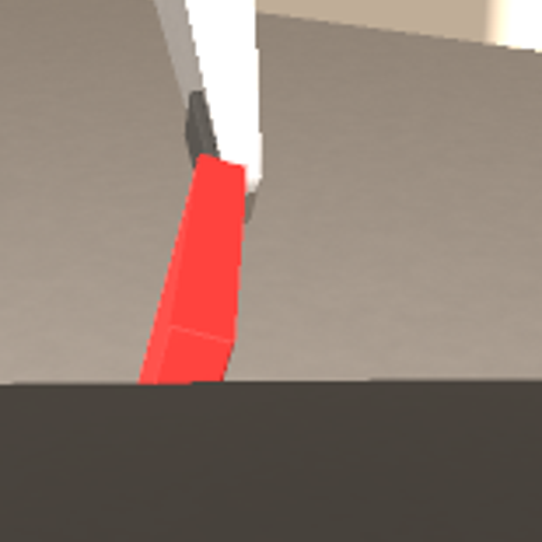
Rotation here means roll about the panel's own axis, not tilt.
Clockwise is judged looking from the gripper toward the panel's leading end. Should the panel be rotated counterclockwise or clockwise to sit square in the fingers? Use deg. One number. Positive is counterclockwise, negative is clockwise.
17
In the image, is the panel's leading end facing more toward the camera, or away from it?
Away
